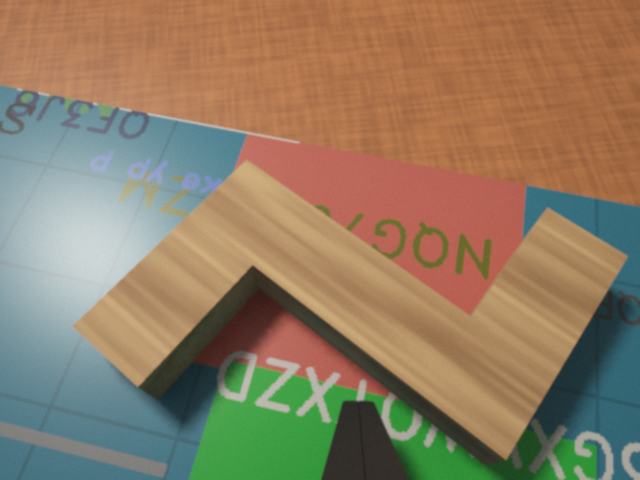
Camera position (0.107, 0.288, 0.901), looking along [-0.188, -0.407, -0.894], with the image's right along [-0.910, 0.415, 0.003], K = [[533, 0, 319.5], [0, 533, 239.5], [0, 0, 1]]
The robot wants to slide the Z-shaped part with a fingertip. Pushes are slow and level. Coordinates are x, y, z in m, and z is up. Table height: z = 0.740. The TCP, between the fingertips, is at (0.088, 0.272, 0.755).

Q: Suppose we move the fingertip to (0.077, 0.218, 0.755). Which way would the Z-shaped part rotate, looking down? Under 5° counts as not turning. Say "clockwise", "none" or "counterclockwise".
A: clockwise

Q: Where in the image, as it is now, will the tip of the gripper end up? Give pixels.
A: (312, 230)

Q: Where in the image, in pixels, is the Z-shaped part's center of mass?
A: (357, 301)

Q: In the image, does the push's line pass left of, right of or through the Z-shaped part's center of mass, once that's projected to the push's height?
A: Left of it
